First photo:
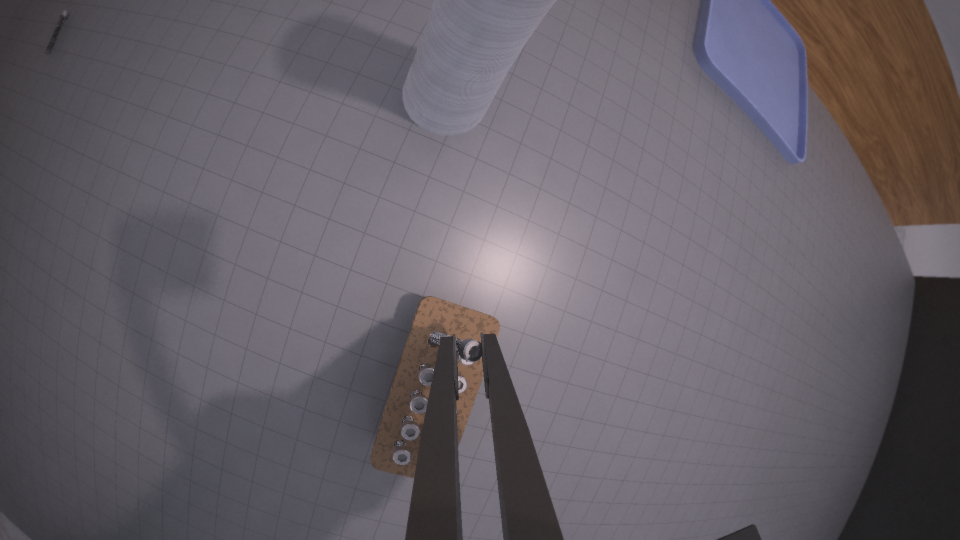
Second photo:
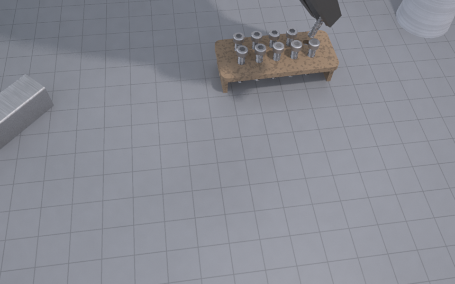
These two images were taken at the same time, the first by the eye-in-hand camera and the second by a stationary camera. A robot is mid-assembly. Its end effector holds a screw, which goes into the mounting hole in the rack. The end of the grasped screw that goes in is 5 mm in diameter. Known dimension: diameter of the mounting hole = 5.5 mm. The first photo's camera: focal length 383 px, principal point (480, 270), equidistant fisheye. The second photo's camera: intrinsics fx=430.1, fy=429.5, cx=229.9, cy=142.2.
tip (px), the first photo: (435, 336)
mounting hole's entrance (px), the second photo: (306, 42)
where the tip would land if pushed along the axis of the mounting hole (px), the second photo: (309, 40)
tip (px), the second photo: (310, 35)
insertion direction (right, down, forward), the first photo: [-0.26, -0.02, 0.97]
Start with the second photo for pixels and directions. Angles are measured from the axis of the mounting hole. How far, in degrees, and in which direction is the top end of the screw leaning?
12° to the right
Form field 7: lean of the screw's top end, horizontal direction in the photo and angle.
Right, 12°
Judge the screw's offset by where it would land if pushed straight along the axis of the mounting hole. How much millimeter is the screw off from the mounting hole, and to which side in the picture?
2.0 mm to the right
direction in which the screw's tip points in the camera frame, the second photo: [-0.18, 0.32, 0.93]
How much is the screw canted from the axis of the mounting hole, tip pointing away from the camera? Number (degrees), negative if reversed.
+11
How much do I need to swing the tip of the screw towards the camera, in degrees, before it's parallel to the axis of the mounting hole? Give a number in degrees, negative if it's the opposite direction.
+11
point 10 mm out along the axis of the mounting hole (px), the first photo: (437, 346)
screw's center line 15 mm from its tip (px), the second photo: (318, 23)
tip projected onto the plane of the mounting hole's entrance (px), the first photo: (433, 334)
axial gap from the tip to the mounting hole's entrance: 5.2 mm
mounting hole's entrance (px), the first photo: (434, 341)
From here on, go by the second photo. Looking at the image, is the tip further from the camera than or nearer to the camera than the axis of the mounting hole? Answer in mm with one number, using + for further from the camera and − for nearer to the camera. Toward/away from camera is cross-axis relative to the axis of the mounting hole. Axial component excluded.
+2.4
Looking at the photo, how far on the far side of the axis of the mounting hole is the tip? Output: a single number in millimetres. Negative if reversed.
+2.4
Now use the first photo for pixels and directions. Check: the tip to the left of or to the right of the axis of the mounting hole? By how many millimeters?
0.3 mm left
